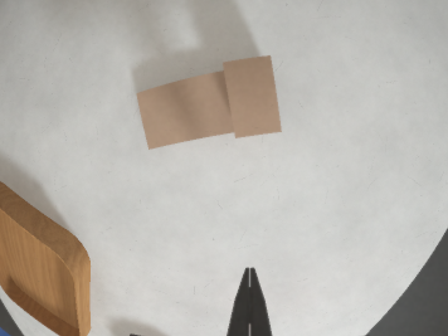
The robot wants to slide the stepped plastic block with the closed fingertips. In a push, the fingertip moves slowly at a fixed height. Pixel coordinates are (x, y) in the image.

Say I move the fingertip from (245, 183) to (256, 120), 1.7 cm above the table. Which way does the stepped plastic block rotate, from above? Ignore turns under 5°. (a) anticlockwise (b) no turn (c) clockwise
a
